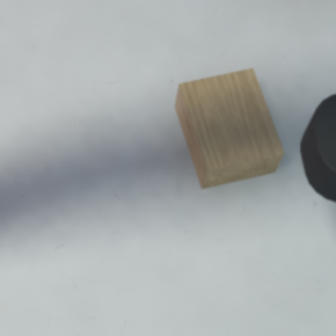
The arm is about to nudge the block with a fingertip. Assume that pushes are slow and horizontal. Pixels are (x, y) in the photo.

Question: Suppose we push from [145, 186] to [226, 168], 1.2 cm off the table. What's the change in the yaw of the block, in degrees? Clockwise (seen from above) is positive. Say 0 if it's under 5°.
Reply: -29
